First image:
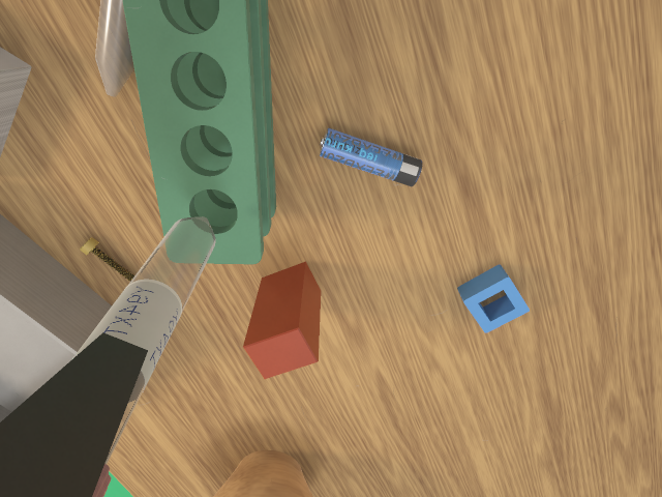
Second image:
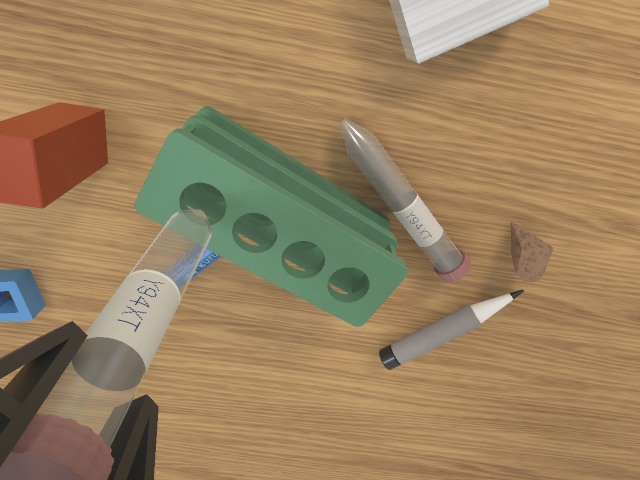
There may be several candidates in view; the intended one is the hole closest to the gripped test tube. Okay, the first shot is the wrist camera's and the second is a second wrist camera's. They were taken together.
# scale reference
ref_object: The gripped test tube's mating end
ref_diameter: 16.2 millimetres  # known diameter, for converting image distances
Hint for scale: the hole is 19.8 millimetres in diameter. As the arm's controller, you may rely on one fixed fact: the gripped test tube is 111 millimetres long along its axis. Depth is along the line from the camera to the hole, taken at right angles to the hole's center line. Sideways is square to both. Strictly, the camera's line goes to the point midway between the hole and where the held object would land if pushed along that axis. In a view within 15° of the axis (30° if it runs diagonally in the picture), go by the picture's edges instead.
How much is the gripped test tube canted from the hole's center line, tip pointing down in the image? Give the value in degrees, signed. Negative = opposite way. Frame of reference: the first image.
0
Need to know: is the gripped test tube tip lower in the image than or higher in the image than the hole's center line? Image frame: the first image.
higher
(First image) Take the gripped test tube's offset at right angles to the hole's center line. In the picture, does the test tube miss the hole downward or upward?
It misses upward in the picture.
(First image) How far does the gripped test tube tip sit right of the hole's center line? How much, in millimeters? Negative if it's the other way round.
-1
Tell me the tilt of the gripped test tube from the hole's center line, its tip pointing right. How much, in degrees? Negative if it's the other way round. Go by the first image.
0
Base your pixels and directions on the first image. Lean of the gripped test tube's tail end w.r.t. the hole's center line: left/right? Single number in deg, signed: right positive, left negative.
0
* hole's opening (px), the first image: (213, 212)
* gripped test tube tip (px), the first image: (203, 221)
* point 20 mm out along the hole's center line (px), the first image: (200, 233)
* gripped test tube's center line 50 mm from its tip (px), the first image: (158, 294)
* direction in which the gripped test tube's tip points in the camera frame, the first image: [0.00, -0.46, 0.89]
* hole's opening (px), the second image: (202, 204)
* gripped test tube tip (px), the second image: (199, 213)
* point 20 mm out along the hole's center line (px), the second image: (190, 225)
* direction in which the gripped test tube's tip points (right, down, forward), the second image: [0.00, -0.46, 0.89]
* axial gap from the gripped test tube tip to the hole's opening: 11 mm
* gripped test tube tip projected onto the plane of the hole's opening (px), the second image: (205, 203)
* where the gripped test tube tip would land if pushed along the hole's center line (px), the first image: (210, 210)
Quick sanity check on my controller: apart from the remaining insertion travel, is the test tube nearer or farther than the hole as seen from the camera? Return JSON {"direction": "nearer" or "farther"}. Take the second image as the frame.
{"direction": "nearer"}
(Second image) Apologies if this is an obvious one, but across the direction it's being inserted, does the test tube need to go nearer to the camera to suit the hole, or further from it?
further
